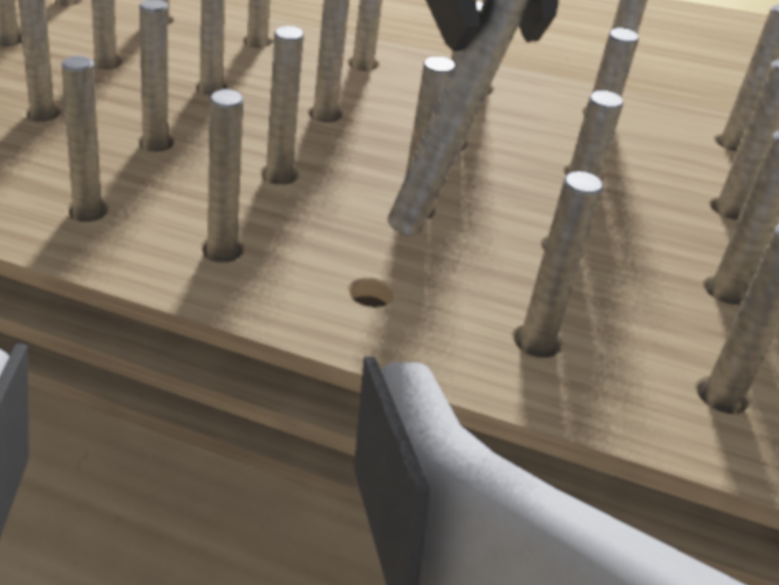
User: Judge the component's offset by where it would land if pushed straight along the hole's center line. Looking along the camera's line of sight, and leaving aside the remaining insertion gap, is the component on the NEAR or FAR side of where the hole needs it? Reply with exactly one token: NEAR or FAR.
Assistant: NEAR
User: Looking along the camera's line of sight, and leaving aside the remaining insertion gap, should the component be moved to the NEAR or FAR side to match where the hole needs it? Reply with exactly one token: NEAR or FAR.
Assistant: FAR
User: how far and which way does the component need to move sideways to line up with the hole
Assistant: 3.3 mm left
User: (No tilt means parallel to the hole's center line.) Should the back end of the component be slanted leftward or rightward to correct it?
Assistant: It should be slanted leftward.
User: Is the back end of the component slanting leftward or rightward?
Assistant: It slants rightward.
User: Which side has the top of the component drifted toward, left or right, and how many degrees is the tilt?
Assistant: Right, 13°
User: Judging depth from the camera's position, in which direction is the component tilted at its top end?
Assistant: Away from the camera's position
